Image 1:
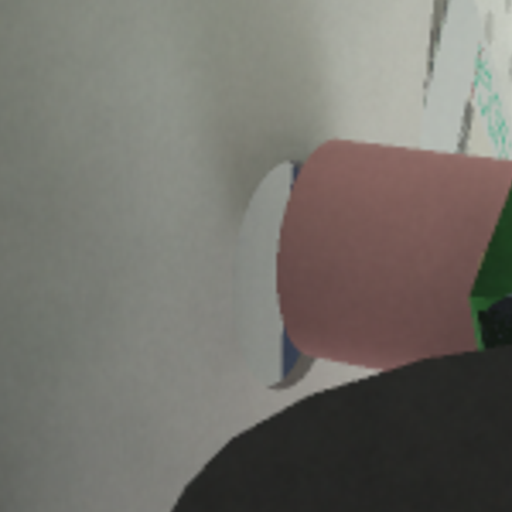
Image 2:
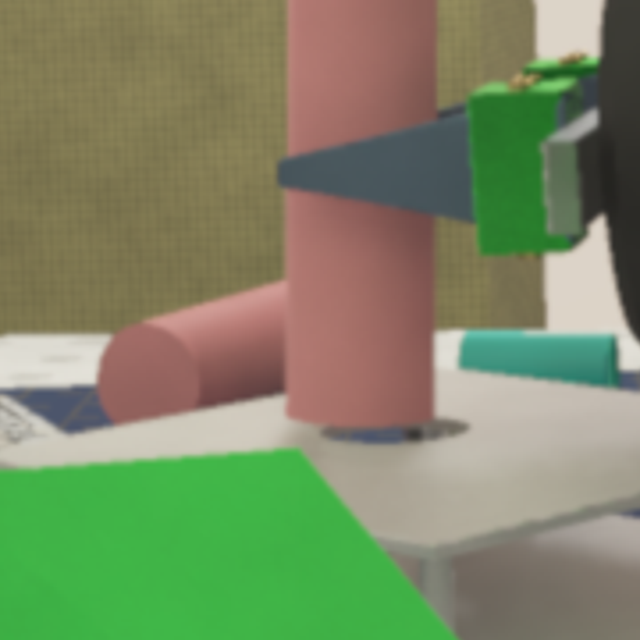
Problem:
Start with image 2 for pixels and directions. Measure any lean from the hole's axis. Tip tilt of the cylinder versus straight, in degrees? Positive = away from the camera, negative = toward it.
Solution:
-1.9°
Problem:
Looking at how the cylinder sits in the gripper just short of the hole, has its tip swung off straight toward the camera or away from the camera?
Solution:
Its tip has swung 1.9° toward the camera.
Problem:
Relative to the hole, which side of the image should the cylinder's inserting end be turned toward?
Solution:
Right
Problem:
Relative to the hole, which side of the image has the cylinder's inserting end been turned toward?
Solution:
Left
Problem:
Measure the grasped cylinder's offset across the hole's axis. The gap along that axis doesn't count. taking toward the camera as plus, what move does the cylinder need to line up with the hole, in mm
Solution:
+1.4 mm
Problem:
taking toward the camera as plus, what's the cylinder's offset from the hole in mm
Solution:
-1.4 mm
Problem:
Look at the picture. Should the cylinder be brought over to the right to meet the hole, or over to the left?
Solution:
right
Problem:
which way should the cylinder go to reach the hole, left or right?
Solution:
right
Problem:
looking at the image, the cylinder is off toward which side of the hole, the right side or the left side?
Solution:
the left side
